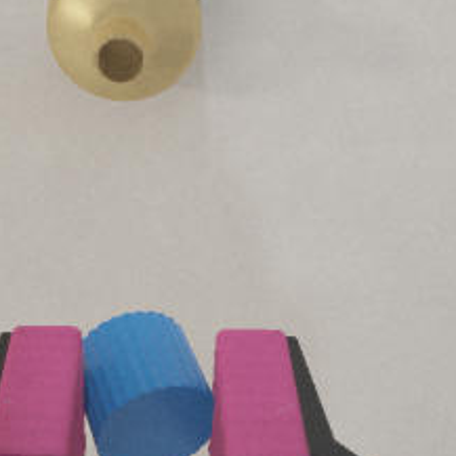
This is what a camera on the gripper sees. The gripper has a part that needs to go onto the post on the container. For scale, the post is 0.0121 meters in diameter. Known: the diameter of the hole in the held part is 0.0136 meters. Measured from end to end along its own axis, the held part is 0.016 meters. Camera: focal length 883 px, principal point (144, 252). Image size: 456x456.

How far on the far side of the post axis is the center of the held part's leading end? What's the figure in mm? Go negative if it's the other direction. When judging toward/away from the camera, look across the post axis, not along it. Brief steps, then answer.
Leading end at (129, 355), post at (120, 60)
Gap along the axis ≈ 75.6 mm
Pushed straight on, it lands at (138, 145)
Its miss has a component of 82.7 px to the far side
Scale that way ≈ 4.21 px/mm
Offset = 82.7 / 4.21 = 19.6 mm
Answer: 19.6
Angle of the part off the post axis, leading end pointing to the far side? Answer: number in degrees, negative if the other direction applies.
-6
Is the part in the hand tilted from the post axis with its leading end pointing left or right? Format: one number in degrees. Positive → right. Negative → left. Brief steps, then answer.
Leading end at (129, 355)
10 mm back along its center line: (147, 402)
If it were straight, that would be at (127, 398)
The difference has a component of 21.0 px right
At about 6.83 px/mm, that's 21.0 / 6.83 = 3.1 mm
Its back end leans asin(3.1 / 10) = 18° that way, so its leading end points left
Answer: -18
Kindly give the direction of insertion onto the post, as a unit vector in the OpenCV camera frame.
[0.01, -0.53, 0.85]
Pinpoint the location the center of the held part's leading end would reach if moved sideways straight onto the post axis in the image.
(100, 245)
